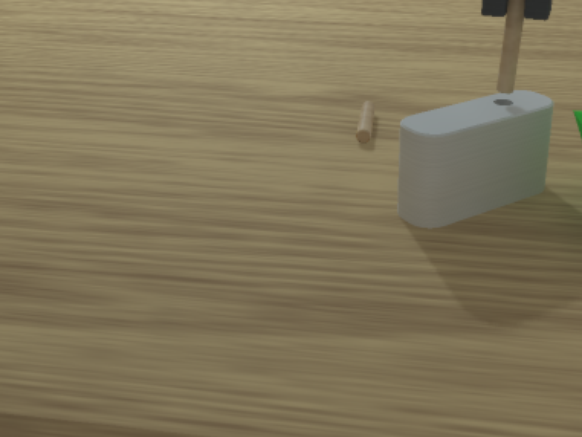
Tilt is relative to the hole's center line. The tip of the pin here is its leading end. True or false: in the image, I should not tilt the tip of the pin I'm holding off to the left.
True
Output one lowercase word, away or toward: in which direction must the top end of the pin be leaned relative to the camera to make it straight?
toward
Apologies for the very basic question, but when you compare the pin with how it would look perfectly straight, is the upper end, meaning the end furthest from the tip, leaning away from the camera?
Yes
